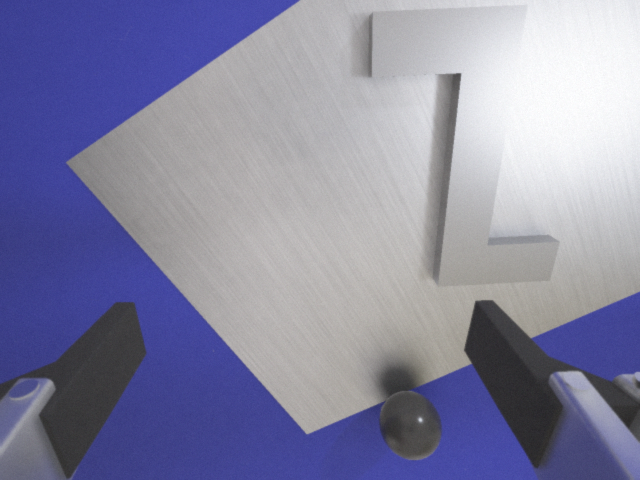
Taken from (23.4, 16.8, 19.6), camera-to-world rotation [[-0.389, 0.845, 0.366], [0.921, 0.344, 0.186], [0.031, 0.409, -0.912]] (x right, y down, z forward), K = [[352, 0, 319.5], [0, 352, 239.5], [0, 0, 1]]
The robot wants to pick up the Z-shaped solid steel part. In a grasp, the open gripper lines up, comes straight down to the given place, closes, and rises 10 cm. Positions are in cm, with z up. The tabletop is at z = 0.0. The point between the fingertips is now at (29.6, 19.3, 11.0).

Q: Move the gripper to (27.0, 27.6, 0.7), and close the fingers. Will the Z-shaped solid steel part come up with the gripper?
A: Yes
